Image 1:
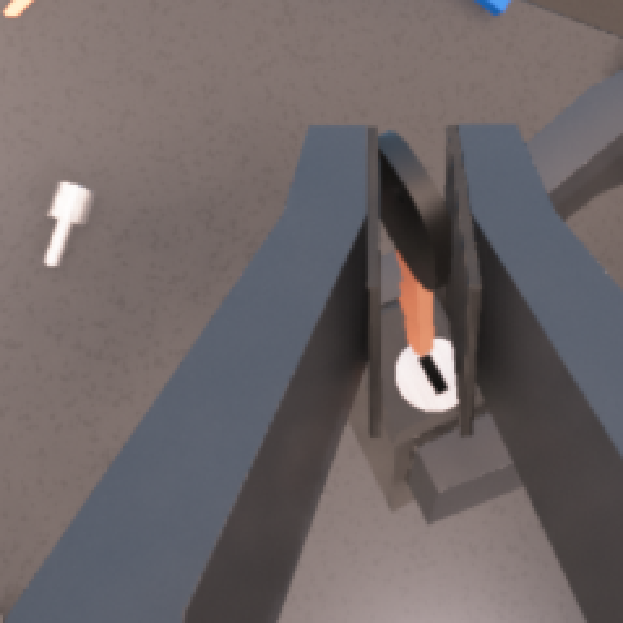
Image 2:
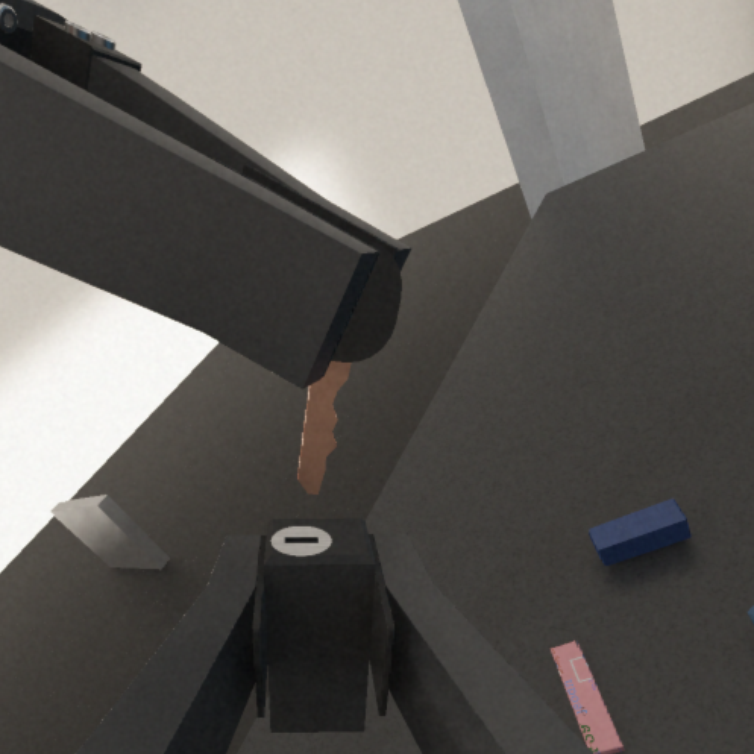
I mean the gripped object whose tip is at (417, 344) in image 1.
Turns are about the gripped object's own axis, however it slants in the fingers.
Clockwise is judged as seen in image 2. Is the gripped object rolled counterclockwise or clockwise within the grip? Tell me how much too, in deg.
26.4° counterclockwise

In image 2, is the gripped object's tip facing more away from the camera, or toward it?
Away

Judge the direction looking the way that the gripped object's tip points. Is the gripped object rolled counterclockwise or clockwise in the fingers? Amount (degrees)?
26.4° counterclockwise

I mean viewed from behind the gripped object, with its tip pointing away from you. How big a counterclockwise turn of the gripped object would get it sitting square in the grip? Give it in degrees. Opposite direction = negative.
-26.4
